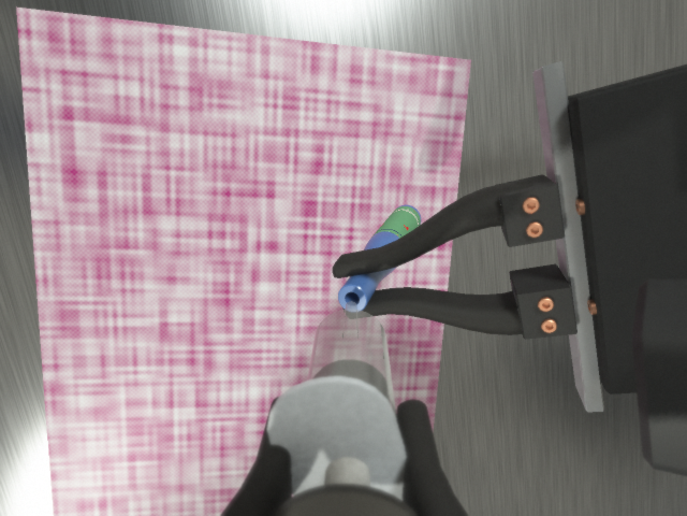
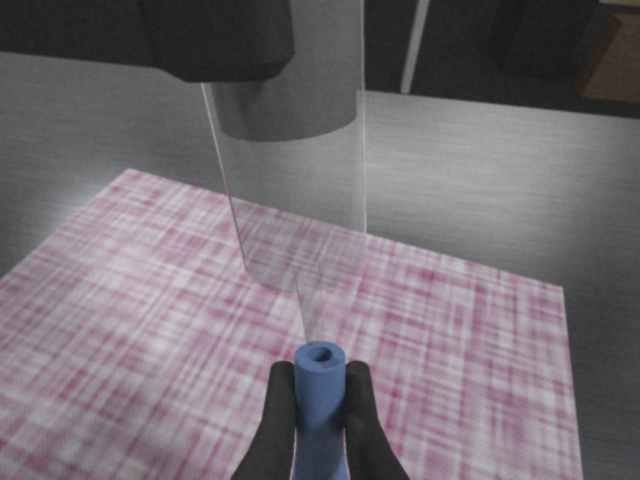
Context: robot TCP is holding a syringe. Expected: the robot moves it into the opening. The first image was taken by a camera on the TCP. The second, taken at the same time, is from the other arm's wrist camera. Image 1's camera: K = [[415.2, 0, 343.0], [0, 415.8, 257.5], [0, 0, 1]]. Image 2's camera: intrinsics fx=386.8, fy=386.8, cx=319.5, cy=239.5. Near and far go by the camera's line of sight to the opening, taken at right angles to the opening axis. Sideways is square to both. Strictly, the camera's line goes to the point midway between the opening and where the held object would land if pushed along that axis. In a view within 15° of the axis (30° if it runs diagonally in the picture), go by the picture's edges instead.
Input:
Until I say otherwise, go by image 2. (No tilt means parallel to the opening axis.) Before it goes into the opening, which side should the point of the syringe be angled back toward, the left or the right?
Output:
It should be angled back toward the left.

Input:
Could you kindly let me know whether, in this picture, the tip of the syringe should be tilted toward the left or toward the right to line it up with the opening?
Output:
The tip should be tilted toward the left.

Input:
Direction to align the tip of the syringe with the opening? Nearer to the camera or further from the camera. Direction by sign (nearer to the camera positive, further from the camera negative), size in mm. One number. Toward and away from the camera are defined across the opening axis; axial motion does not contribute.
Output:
-1

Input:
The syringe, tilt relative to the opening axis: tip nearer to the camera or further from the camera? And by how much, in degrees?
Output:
Further, 16°

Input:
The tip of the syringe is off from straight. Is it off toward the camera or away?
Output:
away

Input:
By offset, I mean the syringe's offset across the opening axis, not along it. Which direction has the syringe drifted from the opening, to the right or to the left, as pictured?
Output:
It has drifted to the left.
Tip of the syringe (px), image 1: (351, 306)
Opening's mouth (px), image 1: (352, 299)
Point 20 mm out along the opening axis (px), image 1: (334, 325)
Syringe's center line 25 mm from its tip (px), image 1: (350, 344)
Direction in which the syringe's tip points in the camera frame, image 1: [0.03, -0.35, 0.94]
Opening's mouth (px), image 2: (319, 354)
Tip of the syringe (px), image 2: (315, 339)
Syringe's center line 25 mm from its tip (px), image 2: (303, 243)
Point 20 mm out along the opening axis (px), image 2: (319, 269)
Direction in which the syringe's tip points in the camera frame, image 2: [0.08, 0.83, 0.56]
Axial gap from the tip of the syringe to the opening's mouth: 4 mm
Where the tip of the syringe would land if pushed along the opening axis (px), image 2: (315, 356)
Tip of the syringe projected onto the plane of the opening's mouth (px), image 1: (354, 301)

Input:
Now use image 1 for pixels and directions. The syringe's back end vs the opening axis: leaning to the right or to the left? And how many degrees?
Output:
Right, 14°

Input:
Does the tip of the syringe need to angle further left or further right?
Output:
Further right
